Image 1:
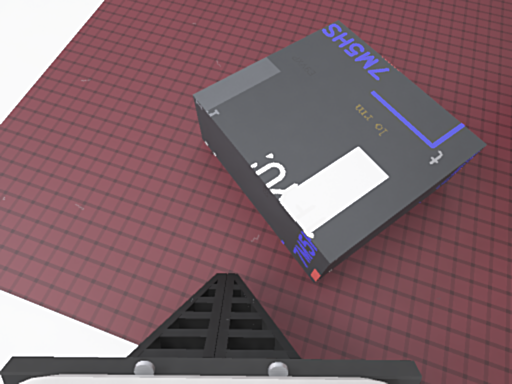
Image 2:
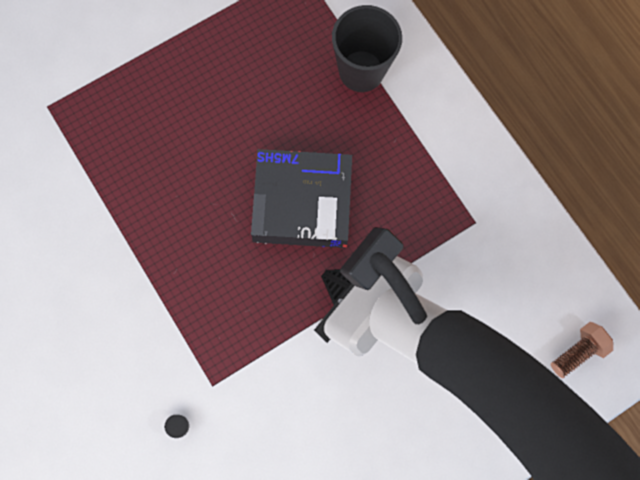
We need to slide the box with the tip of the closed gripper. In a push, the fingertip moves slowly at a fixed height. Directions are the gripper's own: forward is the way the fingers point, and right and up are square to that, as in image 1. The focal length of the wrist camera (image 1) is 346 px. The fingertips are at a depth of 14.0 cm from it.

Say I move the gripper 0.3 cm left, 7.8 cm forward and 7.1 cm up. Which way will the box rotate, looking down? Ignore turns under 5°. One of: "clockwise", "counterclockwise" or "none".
clockwise

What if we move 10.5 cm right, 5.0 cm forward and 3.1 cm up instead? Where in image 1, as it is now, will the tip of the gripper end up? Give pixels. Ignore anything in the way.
(440, 176)

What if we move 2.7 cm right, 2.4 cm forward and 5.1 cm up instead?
(295, 147)

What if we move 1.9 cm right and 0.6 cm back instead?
(275, 293)
